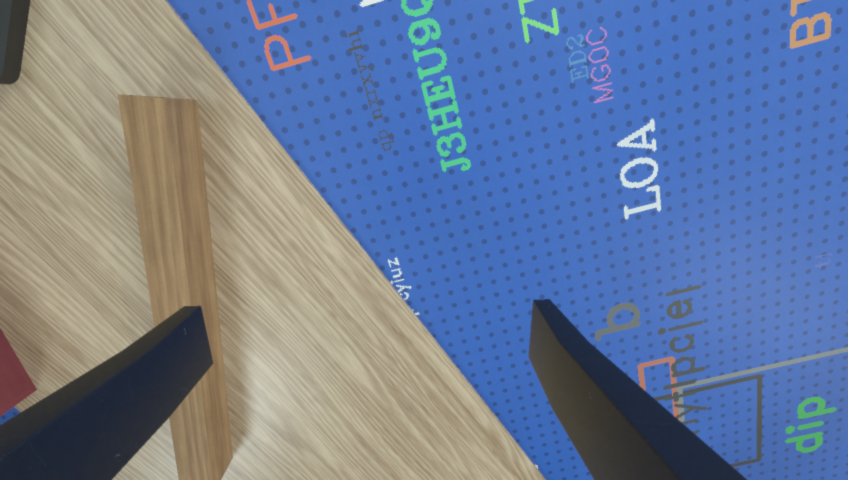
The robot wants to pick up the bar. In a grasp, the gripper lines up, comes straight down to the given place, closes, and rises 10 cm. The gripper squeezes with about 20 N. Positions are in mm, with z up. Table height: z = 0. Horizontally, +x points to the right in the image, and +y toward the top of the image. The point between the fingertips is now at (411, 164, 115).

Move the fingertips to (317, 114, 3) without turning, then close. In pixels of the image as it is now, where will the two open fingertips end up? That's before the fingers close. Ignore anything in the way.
(158, 307) and (311, 305)

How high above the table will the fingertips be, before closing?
3 mm

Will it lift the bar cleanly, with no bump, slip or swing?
Yes
